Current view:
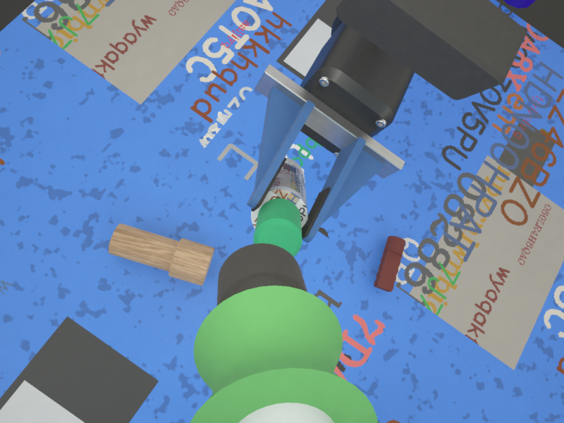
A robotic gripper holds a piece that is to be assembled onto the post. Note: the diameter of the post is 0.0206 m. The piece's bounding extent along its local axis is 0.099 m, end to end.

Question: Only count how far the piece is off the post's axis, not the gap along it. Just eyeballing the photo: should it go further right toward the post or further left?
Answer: It should go further right.
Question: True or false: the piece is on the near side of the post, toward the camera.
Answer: False
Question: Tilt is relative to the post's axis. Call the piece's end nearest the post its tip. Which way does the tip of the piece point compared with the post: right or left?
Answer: Left
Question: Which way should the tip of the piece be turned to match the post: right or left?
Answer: Right
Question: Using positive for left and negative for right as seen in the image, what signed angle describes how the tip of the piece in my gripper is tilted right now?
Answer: 8°
